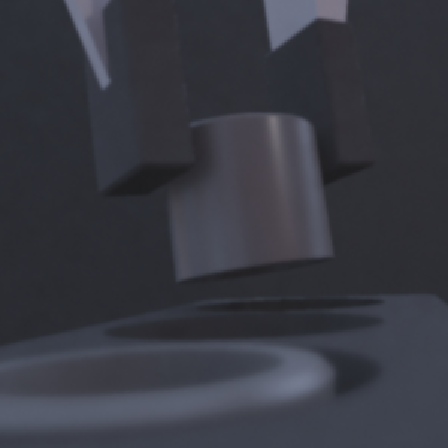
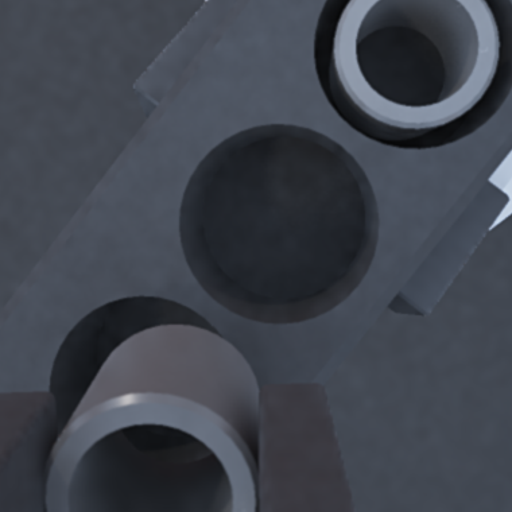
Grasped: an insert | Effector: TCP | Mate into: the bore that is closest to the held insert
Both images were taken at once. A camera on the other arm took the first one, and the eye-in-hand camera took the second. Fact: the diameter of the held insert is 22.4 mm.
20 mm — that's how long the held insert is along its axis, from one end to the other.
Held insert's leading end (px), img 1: (257, 270)
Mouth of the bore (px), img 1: (291, 303)
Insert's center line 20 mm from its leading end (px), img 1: (238, 136)
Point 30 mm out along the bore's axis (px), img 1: (289, 106)
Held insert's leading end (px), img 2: (176, 405)
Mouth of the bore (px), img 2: (144, 394)
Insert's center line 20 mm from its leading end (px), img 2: (151, 499)
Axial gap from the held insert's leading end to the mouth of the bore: 5.1 mm
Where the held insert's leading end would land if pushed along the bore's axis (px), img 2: (184, 392)
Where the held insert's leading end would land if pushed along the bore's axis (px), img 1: (257, 306)
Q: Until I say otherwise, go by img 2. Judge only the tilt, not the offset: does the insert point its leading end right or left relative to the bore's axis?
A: Left
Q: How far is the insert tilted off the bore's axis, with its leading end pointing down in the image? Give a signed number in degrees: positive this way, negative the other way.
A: -7.2
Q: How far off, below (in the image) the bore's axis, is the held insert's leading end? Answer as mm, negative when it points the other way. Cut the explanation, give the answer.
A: -0.5
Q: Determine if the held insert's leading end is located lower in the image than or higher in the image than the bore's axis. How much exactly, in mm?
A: Higher, 0.5 mm
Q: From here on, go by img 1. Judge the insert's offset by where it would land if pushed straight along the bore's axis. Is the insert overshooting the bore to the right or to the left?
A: left
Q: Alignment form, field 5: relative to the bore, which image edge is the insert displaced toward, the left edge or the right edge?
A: Left edge
